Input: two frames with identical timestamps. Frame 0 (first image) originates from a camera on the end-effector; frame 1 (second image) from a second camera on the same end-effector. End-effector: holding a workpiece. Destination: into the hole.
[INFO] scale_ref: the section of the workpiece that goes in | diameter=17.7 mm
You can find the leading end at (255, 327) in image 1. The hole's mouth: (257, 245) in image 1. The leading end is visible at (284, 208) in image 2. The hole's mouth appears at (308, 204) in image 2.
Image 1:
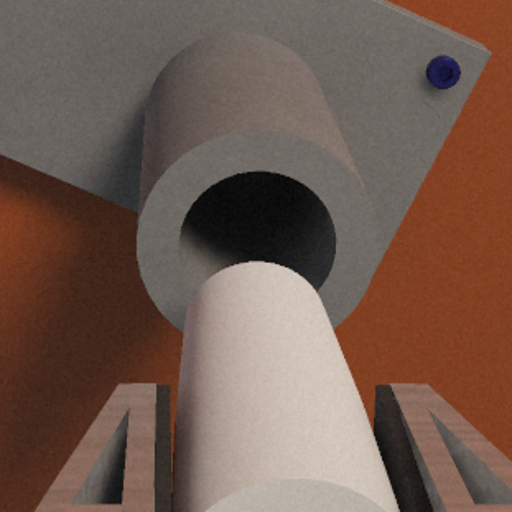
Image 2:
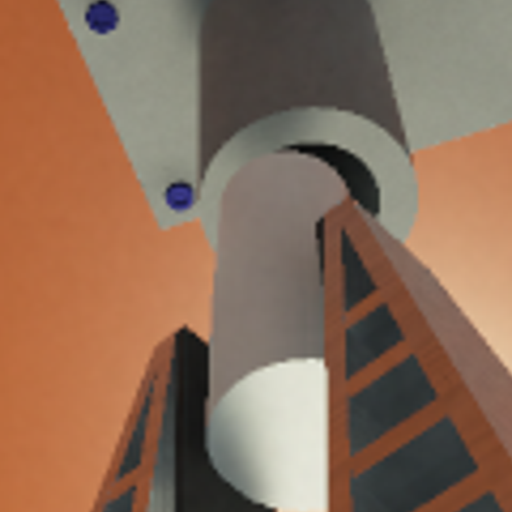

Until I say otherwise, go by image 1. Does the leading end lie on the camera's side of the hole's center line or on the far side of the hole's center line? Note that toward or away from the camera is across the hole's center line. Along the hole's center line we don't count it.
far side
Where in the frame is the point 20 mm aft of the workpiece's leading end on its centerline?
(270, 430)
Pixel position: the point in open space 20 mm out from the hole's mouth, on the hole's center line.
(272, 328)
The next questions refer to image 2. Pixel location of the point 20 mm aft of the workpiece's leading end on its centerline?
(293, 306)
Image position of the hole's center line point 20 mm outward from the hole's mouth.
(320, 297)
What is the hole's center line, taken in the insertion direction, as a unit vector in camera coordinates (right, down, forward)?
[0.03, -0.56, 0.83]
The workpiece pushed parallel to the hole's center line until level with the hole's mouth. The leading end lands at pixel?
(280, 172)
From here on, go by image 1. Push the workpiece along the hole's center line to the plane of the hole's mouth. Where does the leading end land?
(250, 293)
